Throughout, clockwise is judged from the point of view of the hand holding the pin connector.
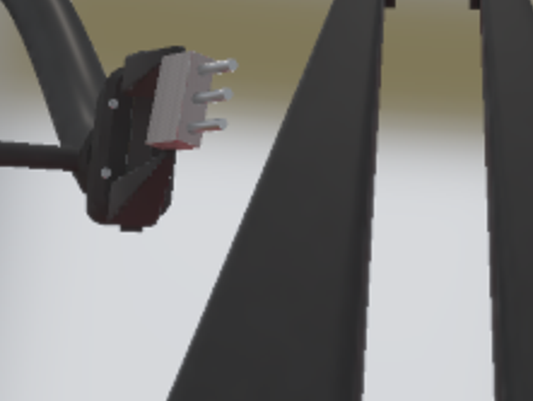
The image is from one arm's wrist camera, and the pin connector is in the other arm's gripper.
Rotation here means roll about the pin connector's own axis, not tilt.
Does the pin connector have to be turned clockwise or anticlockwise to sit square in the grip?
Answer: clockwise
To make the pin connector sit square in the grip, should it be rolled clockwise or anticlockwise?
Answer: clockwise
